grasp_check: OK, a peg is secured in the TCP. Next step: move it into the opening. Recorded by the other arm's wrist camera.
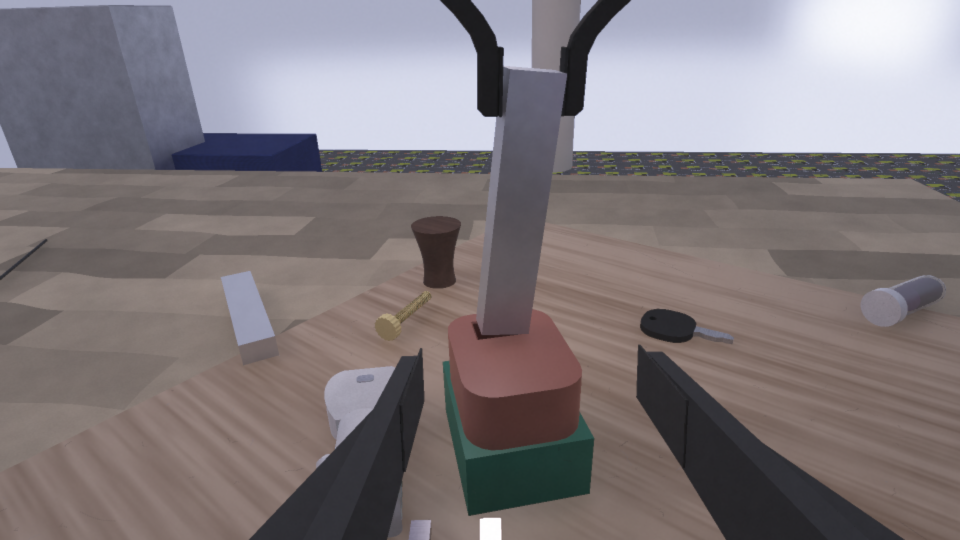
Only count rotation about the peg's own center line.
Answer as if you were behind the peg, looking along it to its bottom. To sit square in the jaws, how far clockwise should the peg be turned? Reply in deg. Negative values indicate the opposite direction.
4
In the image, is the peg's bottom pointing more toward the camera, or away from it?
away
